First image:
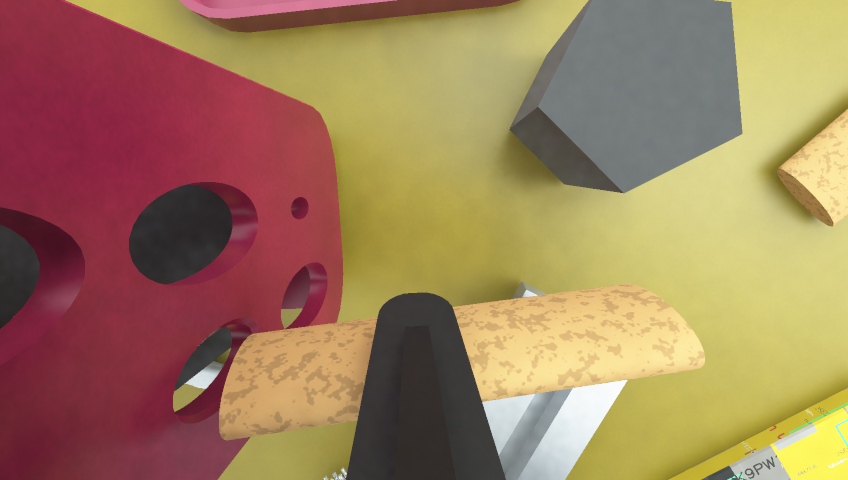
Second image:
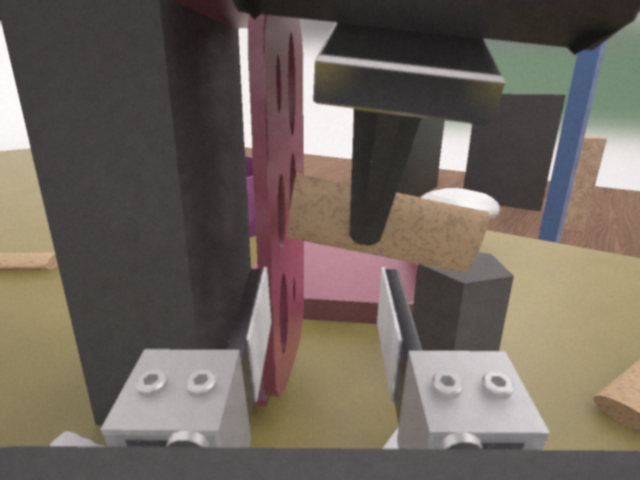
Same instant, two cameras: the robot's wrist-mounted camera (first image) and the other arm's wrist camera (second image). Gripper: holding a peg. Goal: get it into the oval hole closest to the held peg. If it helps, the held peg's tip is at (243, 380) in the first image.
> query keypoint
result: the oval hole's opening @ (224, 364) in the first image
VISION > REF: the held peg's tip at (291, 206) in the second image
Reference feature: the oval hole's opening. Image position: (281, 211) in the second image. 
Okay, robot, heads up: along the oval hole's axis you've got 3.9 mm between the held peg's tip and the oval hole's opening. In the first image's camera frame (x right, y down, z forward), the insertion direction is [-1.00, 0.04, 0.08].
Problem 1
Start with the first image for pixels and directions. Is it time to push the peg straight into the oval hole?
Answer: Not yet. Swing the peg's tail end 7 degrees down in the image and 8 degrees toward the camera, pivoting on its tip. Roll it 8 degrees clockwise, as seen from its tail end. Shift the peg 2.3 mm up in the image and 1.5 mm away from the camera. Then slide it straight in.

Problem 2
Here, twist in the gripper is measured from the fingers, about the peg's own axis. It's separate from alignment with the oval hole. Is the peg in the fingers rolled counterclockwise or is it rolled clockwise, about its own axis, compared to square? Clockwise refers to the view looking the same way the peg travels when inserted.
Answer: Clockwise

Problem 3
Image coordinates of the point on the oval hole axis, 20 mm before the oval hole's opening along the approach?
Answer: (356, 362)

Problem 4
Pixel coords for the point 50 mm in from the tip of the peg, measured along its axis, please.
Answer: (578, 332)

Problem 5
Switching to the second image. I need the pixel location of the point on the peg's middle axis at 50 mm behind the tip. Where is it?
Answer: (439, 236)

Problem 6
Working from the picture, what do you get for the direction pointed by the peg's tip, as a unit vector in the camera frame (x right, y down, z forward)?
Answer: [-0.98, -0.19, 0.01]

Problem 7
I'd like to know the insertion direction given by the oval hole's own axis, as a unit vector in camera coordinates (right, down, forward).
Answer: [-0.99, -0.06, 0.12]

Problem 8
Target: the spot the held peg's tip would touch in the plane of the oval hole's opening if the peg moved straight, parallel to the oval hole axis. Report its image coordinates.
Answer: (280, 206)

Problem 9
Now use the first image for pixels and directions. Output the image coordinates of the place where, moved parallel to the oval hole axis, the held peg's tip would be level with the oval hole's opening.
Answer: (217, 380)
